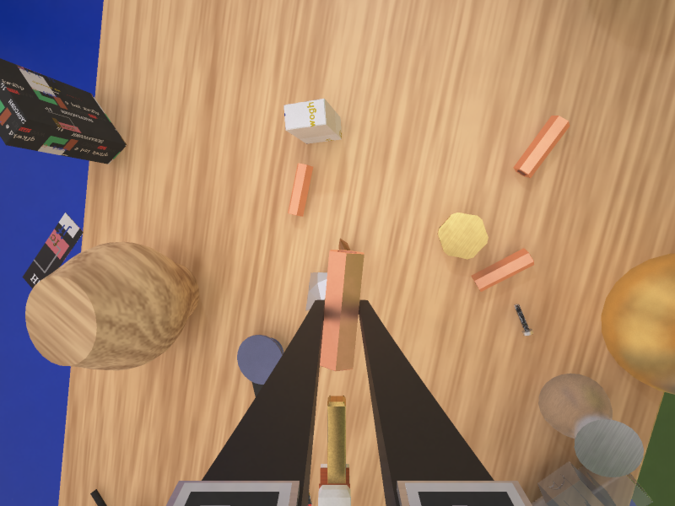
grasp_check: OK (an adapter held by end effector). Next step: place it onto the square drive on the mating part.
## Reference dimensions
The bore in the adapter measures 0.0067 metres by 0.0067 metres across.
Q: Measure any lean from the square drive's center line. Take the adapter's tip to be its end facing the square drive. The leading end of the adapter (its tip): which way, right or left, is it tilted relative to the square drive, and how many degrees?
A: Left, 5°

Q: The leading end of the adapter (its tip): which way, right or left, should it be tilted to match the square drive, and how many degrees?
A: Right, 5°

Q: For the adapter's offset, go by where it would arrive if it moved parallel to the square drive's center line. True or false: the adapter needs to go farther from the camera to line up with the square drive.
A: False
